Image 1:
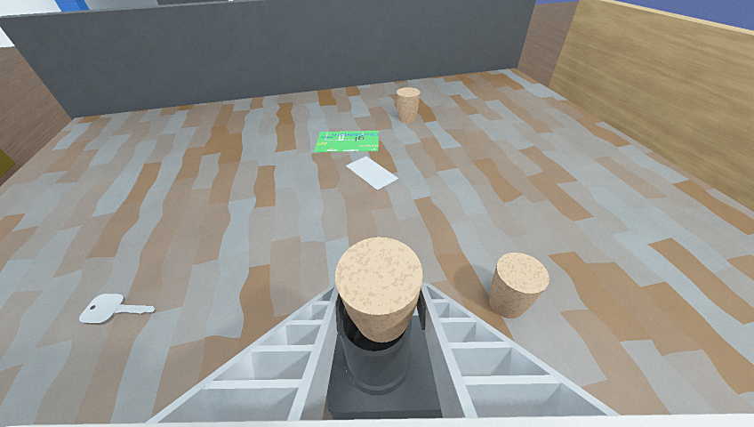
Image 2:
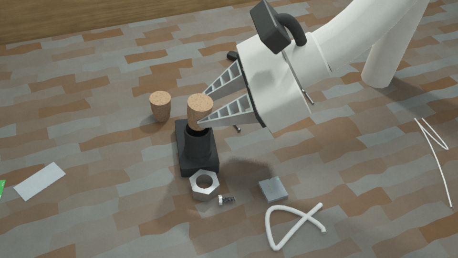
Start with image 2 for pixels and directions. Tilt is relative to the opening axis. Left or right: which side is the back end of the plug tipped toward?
Right
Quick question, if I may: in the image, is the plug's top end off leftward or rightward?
It is off 6° rightward.
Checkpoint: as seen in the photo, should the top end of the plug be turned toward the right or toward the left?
left
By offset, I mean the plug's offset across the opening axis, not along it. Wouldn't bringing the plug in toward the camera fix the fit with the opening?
Yes
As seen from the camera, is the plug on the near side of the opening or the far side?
far
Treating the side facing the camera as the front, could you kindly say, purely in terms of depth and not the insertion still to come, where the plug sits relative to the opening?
Behind it
